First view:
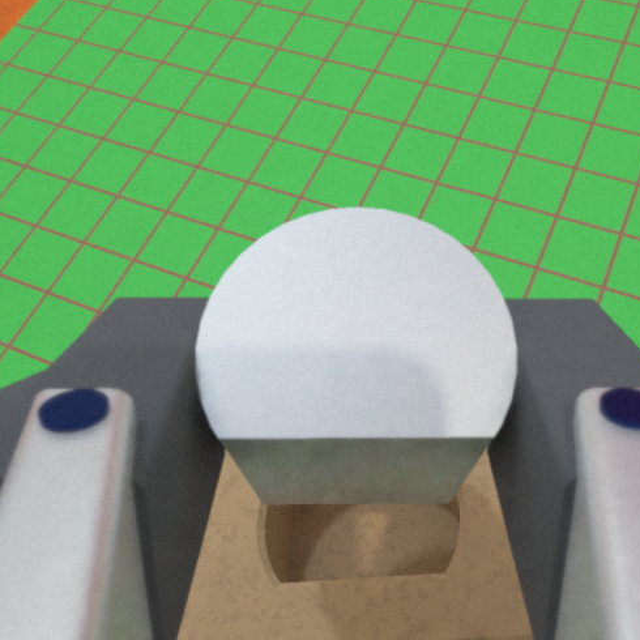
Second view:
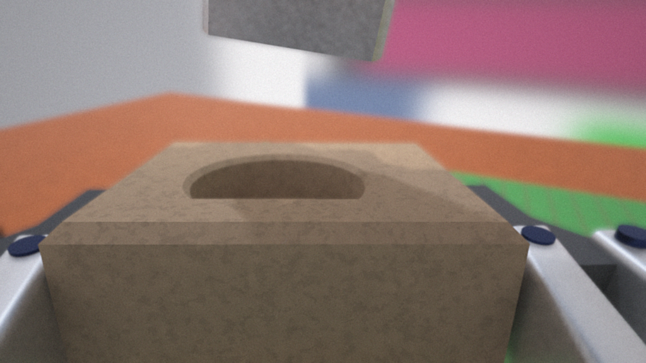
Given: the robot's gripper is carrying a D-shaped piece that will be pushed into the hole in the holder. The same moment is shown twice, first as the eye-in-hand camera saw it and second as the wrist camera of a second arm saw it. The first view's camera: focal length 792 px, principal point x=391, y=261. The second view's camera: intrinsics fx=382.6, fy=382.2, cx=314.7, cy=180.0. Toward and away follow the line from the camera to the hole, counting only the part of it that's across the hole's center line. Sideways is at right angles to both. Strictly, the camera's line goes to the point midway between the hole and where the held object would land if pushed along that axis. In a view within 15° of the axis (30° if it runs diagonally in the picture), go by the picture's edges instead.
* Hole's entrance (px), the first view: x=360, y=515
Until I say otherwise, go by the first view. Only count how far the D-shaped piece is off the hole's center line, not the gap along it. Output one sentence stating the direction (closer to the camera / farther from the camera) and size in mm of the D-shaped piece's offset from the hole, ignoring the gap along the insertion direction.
The D-shaped piece is 1.0 mm farther from the camera.
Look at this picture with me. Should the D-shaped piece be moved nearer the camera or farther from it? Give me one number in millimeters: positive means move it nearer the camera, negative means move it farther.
+1.0 mm
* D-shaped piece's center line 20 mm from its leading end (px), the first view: x=357, y=394
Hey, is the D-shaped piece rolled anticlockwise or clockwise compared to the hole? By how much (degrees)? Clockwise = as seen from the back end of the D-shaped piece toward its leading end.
1° clockwise
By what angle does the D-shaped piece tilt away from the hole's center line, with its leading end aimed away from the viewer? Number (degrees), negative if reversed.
13
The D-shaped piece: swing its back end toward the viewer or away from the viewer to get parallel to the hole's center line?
Away
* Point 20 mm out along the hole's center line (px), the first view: x=339, y=462
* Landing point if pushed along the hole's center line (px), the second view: x=295, y=174
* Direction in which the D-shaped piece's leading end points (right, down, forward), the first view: [-0.04, 0.43, 0.90]
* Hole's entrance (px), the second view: x=279, y=177
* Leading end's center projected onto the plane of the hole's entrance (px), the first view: x=378, y=500
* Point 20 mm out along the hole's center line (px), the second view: x=276, y=54
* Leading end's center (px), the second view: x=294, y=38
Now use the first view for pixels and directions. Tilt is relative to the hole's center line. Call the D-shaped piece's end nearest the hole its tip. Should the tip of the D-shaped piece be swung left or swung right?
It should be swung right.
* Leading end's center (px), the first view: x=357, y=439
